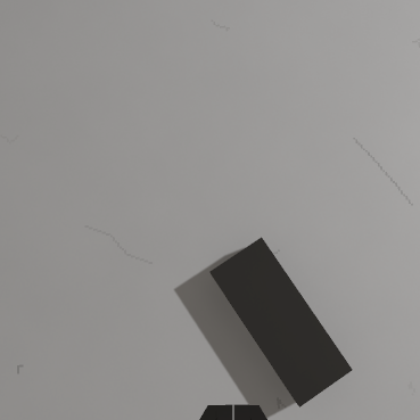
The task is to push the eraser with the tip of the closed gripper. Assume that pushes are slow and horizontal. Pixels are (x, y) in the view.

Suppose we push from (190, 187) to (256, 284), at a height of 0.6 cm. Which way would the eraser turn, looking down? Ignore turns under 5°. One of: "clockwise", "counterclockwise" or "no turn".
no turn
